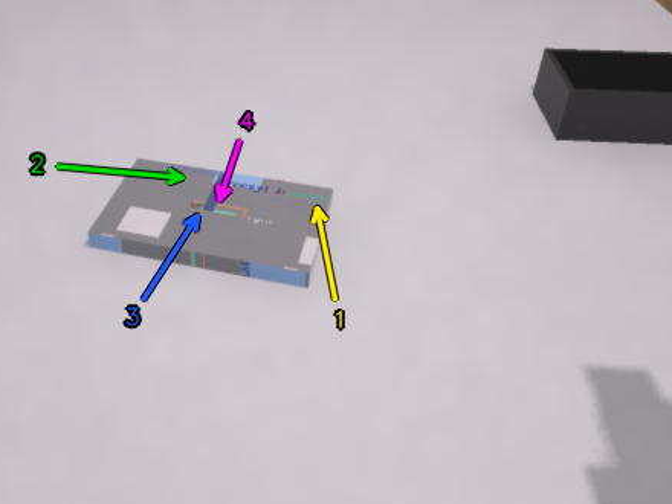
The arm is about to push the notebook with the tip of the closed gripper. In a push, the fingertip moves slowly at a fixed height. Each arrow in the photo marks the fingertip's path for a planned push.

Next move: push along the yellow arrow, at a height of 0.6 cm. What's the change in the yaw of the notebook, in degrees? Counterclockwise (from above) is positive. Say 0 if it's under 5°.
10
